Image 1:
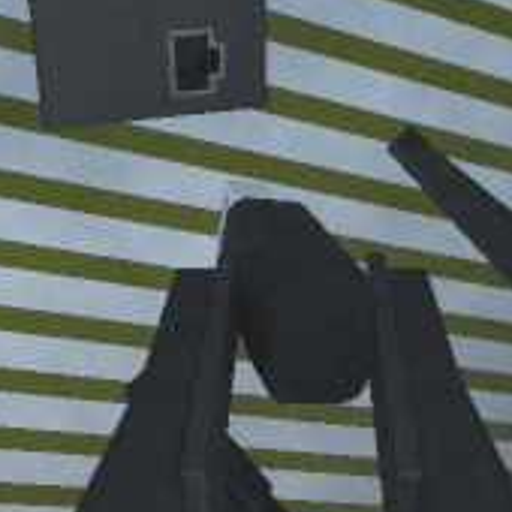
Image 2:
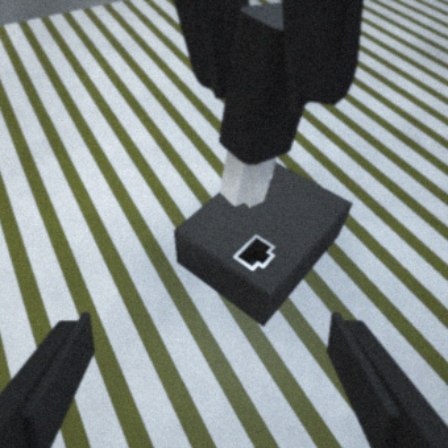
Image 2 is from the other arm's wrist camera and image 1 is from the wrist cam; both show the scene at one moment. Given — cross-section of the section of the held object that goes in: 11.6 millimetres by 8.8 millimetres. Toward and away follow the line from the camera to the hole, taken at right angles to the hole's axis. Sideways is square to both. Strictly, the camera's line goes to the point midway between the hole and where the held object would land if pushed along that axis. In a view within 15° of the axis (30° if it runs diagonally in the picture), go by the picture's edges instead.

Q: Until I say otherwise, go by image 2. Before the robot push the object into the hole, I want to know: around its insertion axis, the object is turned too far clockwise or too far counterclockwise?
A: Too far clockwise
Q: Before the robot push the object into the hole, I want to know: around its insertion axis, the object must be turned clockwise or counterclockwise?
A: Counterclockwise
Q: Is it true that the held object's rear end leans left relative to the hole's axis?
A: no
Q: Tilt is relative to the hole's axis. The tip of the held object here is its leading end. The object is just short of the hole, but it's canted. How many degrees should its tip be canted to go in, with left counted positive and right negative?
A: -5.5°
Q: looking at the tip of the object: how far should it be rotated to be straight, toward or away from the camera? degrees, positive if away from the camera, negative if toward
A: +6.6°
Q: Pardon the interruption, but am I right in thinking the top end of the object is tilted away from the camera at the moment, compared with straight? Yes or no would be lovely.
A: Yes
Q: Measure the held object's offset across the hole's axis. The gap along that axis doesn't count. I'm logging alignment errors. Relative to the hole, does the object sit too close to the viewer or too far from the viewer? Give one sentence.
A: It sits too close to the viewer.
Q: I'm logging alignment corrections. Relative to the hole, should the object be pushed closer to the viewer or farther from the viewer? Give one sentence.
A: It should be pushed farther from the viewer.
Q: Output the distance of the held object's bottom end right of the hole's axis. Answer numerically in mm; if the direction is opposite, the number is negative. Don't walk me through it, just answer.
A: -6.0
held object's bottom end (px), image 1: (239, 214)
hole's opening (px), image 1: (192, 62)
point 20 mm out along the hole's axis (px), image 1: (208, 96)
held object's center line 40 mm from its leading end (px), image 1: (314, 326)
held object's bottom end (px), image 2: (243, 193)
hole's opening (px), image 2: (254, 251)
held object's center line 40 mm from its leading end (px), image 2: (280, 38)
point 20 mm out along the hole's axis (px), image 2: (260, 217)
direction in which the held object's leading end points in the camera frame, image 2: [-0.12, 0.68, 0.72]
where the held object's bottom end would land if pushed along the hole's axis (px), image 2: (234, 275)
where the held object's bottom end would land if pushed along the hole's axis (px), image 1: (198, 120)
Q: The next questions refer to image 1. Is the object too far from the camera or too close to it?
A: Too far from the camera, by 12.5 mm.
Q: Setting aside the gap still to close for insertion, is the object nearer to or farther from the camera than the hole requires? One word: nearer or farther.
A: farther
